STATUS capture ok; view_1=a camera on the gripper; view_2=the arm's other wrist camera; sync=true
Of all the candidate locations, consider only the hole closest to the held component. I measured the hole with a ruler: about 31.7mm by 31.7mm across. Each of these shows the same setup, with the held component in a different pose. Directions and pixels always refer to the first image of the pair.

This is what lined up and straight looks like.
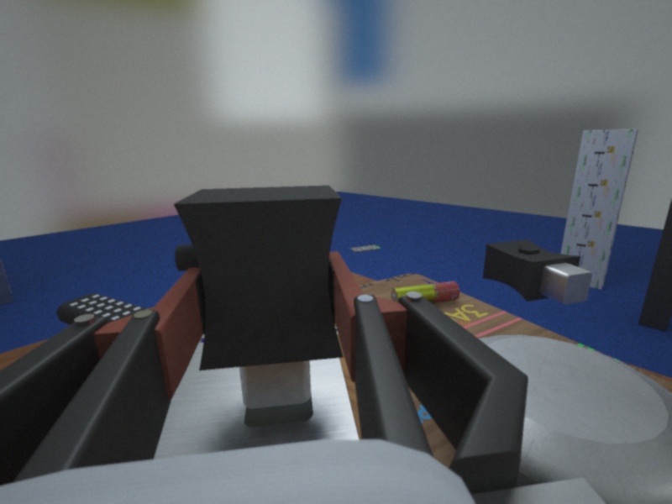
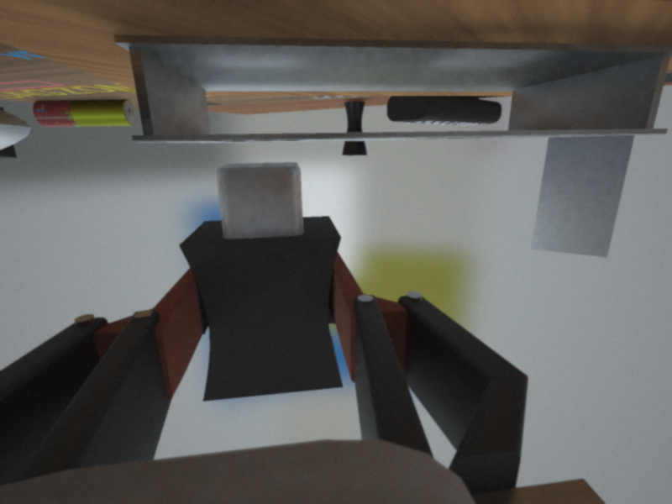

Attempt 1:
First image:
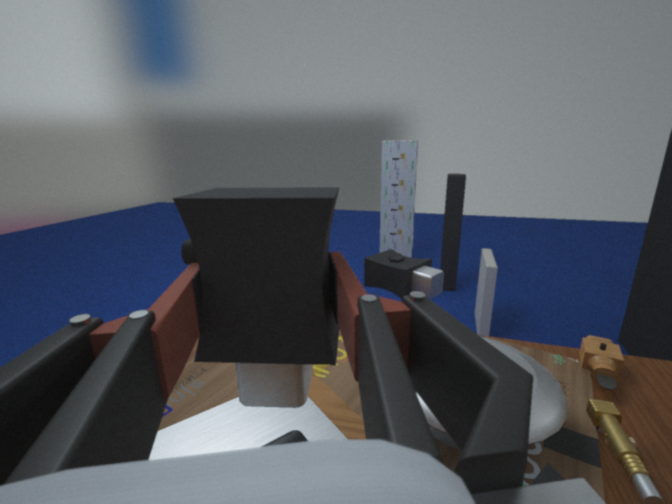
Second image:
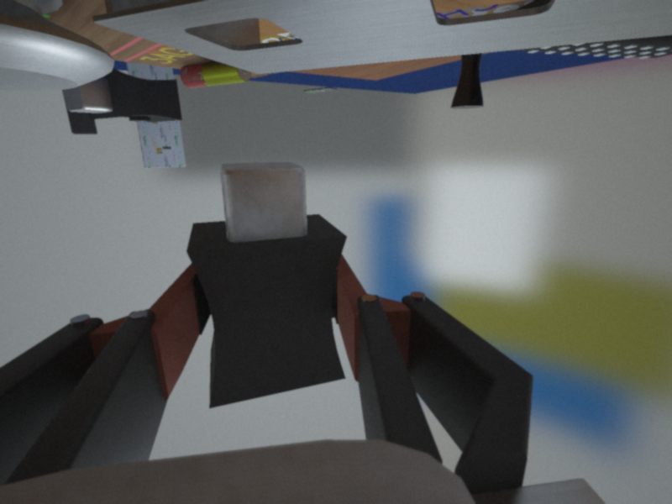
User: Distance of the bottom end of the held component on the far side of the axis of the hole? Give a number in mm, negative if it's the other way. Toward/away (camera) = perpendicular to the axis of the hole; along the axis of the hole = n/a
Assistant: 1.8
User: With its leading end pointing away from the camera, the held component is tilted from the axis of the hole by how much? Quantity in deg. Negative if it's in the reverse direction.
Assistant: -1.7
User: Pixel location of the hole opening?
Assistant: (285, 460)
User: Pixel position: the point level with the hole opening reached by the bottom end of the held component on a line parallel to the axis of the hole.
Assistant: (283, 458)
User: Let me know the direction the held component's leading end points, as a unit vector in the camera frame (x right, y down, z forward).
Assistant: [0.01, 0.96, 0.27]

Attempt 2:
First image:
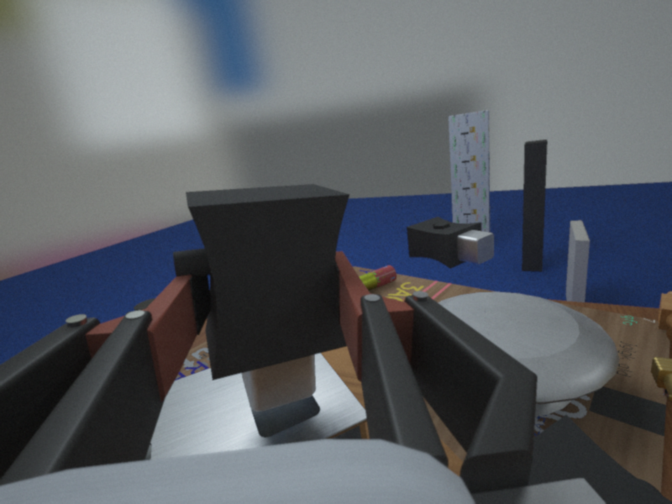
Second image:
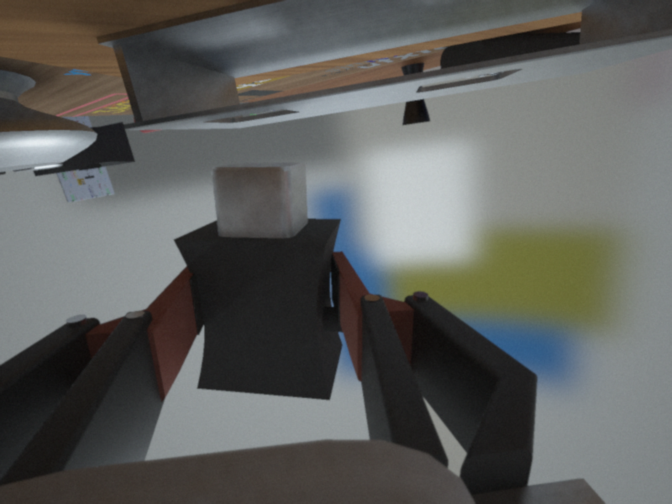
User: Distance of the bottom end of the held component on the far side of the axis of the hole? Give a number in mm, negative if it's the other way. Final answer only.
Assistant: -6.6
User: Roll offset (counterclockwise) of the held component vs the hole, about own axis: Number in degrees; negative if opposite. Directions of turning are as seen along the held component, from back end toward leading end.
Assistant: -1.4
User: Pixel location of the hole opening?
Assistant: (283, 405)
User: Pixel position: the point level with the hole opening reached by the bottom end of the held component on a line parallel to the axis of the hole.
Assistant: (285, 414)
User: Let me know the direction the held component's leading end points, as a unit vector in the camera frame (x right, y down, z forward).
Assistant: [0.02, 0.96, 0.30]
